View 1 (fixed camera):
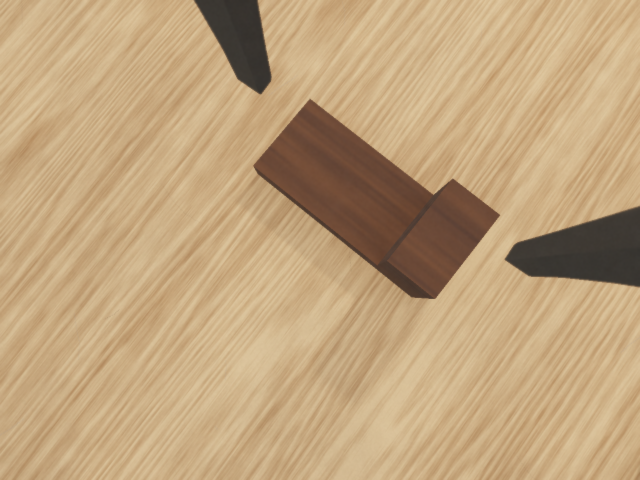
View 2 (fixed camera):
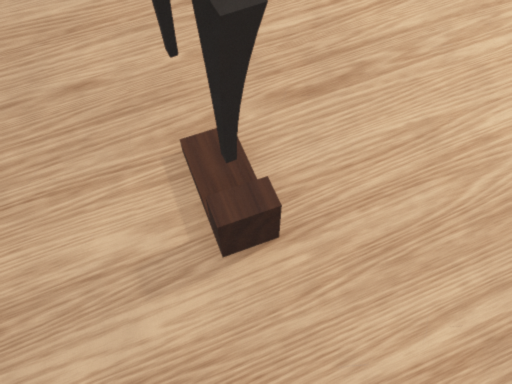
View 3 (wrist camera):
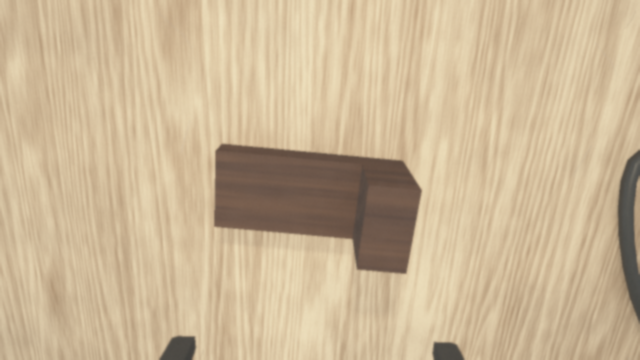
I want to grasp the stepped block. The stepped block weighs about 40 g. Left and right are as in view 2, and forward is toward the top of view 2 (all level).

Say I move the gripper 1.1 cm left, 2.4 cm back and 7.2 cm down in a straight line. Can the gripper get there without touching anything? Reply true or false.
true
